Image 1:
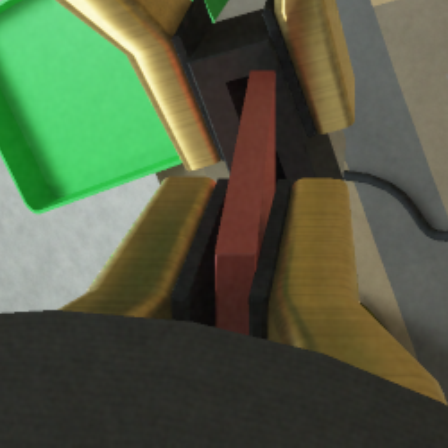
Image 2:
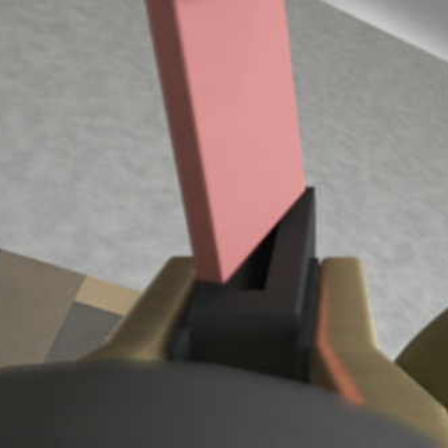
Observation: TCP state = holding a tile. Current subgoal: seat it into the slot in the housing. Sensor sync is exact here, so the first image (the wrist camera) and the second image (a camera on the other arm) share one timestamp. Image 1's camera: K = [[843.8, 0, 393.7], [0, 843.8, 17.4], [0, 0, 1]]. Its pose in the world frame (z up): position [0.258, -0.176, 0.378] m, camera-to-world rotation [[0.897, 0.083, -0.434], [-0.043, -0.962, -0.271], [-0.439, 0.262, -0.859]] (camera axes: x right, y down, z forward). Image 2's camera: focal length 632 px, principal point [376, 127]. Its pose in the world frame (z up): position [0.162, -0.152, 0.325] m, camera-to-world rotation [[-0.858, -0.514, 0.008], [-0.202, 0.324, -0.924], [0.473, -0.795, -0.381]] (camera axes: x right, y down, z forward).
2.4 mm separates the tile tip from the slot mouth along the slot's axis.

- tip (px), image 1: [263, 151]
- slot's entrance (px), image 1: [265, 155]
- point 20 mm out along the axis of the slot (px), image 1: [249, 207]
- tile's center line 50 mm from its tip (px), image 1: [245, 308]
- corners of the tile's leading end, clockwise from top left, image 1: [250, 70], [274, 70], [275, 228], [251, 229]
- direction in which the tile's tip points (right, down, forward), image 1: [-0.11, -0.24, 0.96]
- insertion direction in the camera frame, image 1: [-0.02, -0.27, 0.96]
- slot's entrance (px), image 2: [263, 237]
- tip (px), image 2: [257, 229]
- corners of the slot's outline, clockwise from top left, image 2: [261, 197], [286, 197], [264, 290], [232, 290]
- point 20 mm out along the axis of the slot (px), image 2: [258, 128]
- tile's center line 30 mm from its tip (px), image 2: [232, 55]
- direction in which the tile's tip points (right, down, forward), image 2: [0.06, 0.94, 0.34]
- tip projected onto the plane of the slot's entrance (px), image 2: [258, 242]
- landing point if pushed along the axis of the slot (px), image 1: [264, 146]

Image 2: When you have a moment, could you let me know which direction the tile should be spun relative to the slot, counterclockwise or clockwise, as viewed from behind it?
Counterclockwise

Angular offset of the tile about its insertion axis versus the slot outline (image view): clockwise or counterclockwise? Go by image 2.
clockwise

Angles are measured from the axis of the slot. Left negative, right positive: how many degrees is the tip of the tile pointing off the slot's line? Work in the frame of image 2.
5°

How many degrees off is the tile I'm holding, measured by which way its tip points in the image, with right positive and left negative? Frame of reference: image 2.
5°

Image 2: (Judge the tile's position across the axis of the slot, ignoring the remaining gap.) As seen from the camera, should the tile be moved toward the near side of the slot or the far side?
far

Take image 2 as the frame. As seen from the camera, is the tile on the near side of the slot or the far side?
near
